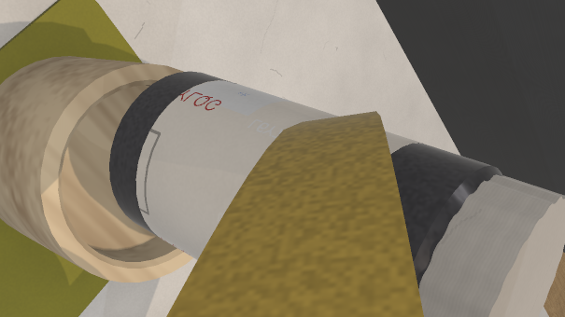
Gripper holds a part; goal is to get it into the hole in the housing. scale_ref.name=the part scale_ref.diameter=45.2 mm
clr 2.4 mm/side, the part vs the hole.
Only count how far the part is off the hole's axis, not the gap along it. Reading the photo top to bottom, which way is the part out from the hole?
Toward the top
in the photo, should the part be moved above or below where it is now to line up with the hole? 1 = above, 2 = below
2
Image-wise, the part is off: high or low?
High
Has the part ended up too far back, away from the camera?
Yes
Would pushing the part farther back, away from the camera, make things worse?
Yes
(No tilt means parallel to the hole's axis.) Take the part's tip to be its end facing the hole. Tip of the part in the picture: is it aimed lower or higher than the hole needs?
higher
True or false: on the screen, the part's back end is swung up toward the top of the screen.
False
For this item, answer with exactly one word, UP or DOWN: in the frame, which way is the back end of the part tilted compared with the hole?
DOWN
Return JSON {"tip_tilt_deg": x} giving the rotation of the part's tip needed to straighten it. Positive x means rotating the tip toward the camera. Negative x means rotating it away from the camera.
{"tip_tilt_deg": -6}
